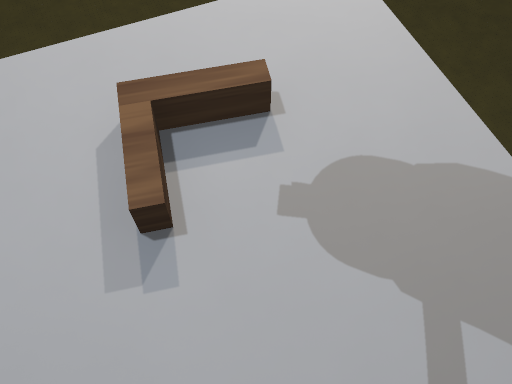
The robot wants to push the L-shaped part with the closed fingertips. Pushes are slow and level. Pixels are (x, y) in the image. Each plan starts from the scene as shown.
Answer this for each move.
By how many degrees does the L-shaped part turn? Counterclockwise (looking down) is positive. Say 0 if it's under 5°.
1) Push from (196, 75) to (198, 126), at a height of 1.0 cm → -20
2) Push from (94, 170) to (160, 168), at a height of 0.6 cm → 16
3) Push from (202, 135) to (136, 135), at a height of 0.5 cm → 0
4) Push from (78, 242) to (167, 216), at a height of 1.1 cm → 17
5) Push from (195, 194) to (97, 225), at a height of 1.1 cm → -32
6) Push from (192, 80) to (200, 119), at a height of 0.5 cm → -17
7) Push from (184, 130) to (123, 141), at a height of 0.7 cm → 0
